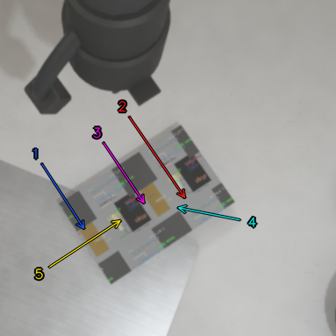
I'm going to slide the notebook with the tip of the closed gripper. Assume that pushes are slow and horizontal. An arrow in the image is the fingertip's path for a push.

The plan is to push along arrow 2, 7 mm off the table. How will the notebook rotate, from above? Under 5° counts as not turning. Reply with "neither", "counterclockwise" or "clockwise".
clockwise
